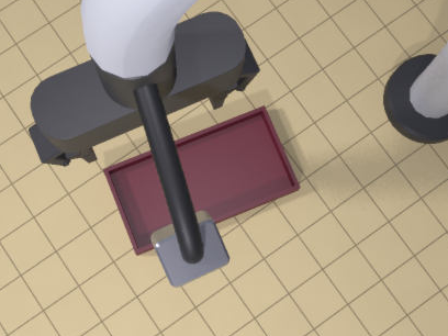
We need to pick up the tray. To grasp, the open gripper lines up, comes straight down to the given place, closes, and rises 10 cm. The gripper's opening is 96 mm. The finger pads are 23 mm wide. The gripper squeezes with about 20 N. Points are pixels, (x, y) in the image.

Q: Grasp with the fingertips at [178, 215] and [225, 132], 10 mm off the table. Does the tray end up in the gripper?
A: No
